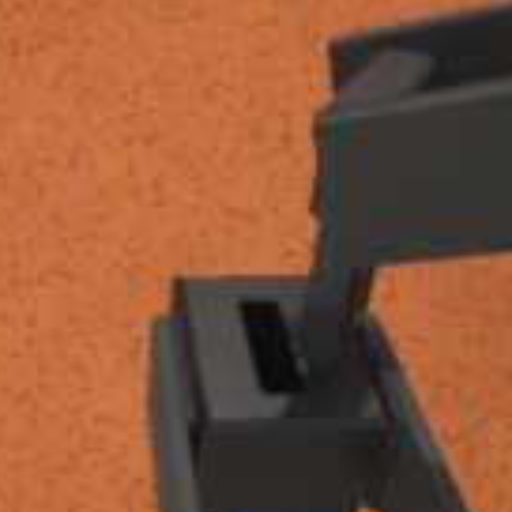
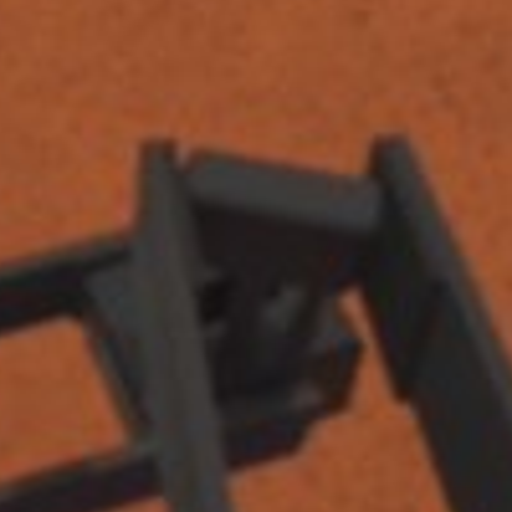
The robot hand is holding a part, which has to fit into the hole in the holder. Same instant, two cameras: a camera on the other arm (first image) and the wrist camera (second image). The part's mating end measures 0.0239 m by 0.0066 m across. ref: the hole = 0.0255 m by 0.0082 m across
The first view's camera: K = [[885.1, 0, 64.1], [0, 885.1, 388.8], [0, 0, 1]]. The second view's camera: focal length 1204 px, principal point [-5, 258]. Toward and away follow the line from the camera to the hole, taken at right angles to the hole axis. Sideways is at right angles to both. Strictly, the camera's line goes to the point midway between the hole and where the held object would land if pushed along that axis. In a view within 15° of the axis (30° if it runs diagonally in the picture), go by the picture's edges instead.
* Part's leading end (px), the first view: [332, 331]
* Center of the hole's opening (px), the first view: [269, 344]
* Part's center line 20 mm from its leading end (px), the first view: [352, 234]
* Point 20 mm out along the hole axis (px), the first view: [290, 257]
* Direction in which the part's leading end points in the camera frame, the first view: [0.02, 0.78, 0.63]
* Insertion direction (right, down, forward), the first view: [0.00, 0.69, 0.72]
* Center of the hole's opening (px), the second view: [208, 302]
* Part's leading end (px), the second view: [233, 346]
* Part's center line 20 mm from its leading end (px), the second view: [252, 284]
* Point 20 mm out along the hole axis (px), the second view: [211, 246]
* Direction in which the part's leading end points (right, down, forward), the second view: [0.01, 0.55, 0.84]
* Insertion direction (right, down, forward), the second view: [0.13, 0.49, 0.86]
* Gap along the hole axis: 3.3 mm
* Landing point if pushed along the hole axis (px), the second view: [232, 354]
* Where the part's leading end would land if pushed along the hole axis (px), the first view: [328, 344]
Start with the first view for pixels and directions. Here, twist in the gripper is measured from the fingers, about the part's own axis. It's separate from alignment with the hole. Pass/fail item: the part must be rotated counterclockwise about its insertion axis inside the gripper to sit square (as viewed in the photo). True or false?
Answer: True
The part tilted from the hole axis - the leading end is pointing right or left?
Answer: Right
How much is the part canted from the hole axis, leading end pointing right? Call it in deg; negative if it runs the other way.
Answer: 4
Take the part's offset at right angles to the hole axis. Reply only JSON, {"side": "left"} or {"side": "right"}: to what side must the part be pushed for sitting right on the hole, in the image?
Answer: {"side": "left"}
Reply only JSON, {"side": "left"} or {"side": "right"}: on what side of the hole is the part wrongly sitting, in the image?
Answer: {"side": "right"}
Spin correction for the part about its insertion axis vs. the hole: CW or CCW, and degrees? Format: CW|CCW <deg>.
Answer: CCW 34
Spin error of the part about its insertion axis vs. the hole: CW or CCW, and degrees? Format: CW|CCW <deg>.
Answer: CW 34
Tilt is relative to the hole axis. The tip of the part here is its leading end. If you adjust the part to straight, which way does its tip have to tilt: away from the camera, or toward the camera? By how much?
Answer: Away from the camera, 7 degrees
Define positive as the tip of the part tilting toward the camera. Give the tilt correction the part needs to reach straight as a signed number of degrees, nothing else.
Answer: -7
